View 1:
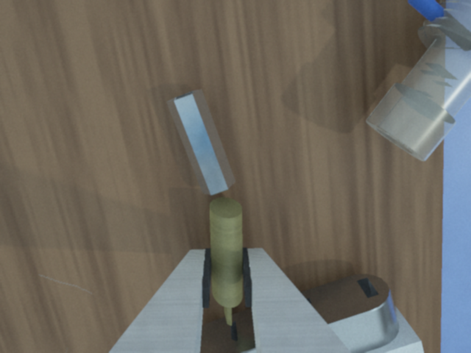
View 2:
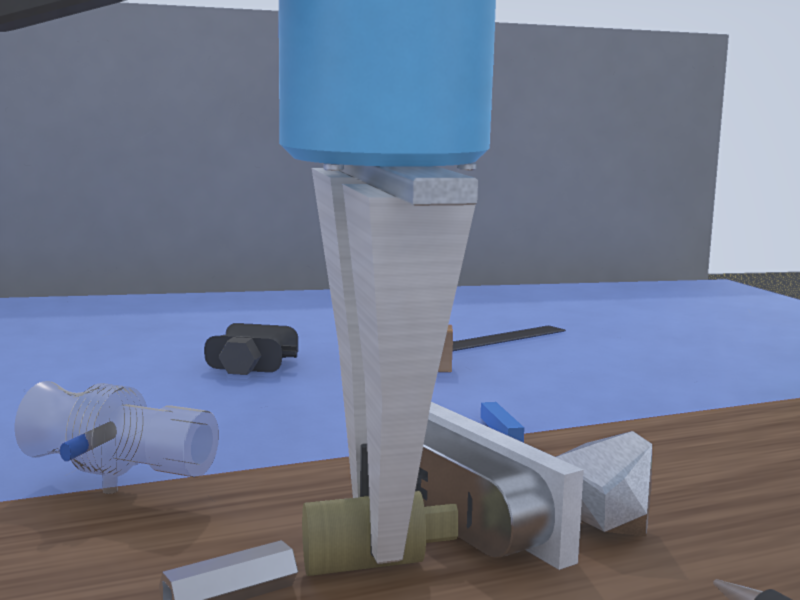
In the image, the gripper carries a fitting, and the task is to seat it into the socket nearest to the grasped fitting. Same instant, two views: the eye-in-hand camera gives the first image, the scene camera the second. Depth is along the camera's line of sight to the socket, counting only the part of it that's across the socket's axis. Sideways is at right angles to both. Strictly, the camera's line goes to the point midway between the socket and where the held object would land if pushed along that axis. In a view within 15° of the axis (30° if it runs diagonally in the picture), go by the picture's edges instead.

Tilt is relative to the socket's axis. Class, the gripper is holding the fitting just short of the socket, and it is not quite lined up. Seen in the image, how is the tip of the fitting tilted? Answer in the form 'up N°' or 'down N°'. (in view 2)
down 8.3°
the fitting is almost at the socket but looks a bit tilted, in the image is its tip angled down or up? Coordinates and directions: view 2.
its tip is angled down.
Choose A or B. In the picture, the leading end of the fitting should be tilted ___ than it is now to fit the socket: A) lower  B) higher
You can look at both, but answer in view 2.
B
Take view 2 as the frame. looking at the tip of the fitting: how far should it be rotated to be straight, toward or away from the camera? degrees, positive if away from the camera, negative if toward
+16.0°
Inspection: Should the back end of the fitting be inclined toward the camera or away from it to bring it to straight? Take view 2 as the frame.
The back end should be inclined 16.0° toward the camera.
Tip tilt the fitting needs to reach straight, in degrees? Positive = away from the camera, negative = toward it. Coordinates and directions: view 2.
+16.0°
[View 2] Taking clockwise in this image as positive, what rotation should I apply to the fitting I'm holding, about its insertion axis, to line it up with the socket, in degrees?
+5.8°
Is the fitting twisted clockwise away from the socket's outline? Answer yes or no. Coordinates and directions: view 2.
No
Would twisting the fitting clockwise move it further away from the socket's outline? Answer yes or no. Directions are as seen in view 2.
No
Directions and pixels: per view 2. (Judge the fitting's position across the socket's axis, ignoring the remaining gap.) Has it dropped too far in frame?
Yes
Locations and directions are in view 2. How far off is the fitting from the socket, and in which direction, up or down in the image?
2.3 mm down
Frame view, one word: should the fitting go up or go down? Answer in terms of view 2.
up
